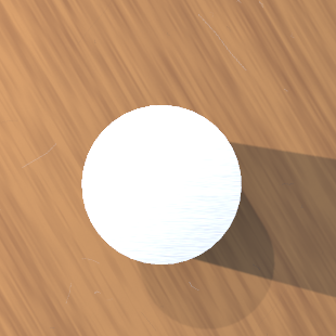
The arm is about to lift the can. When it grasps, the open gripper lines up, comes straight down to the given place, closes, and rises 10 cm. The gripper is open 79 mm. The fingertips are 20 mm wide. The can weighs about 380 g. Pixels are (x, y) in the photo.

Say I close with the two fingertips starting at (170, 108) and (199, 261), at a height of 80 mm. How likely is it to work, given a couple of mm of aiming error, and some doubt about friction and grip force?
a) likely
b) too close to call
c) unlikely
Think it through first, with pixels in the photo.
Way in: clear.
The fingers overlap it by 30 mm from their tips.
Width at the pads: 73 mm
Once gripped, the pads press on it head-on.
Weight: about 380 g
Center of mass: (168, 189), 10 mm horizontally from the middle of where it's gripped
The pads can hold that.
Answer: a
